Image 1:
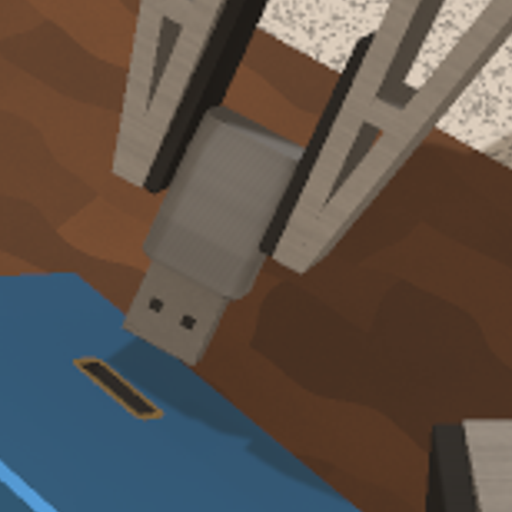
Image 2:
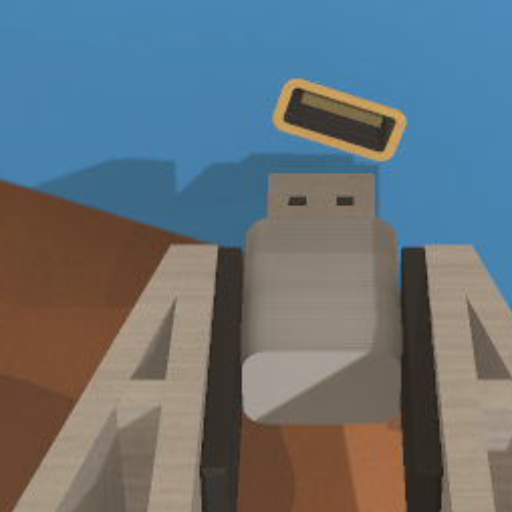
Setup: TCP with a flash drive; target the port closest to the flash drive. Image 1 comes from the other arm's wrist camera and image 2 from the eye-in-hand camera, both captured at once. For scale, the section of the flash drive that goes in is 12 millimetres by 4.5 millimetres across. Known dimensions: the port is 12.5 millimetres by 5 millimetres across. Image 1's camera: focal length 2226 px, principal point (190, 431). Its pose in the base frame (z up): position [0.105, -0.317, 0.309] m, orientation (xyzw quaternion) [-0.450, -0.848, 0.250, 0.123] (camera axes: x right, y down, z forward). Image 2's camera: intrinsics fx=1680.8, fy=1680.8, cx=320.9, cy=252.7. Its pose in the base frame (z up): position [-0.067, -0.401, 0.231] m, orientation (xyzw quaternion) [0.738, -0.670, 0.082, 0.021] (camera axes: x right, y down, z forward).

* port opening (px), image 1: (118, 388)
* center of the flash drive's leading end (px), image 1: (160, 344)
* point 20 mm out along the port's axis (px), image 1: (182, 274)
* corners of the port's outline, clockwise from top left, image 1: (78, 364), (98, 361), (157, 412), (138, 415)
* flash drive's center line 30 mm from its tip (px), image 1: (246, 161)
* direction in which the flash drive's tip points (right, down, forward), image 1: [-0.41, 0.84, 0.36]
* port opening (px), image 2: (339, 120)
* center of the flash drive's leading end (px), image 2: (321, 188)
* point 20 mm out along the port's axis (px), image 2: (327, 216)
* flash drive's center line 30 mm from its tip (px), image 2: (321, 359)
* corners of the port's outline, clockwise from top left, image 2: (294, 86), (397, 119), (383, 153), (281, 121)
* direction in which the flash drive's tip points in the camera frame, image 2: [0.00, -0.60, 0.80]
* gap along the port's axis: 7.5 mm
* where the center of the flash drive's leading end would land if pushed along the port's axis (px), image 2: (326, 153)
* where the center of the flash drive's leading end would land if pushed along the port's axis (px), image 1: (137, 385)

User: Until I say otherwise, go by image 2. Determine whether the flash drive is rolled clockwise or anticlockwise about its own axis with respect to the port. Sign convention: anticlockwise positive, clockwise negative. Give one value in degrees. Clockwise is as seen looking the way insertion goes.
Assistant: 18

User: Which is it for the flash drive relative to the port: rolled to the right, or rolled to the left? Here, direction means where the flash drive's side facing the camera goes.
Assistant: left

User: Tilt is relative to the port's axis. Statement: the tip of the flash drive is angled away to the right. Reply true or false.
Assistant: false

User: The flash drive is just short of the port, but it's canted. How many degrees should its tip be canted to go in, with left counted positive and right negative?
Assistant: -4°

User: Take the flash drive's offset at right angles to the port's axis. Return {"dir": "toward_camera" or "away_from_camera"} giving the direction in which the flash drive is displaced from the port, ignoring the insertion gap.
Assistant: {"dir": "away_from_camera"}

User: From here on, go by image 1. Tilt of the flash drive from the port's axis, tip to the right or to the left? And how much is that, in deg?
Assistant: right, 4°
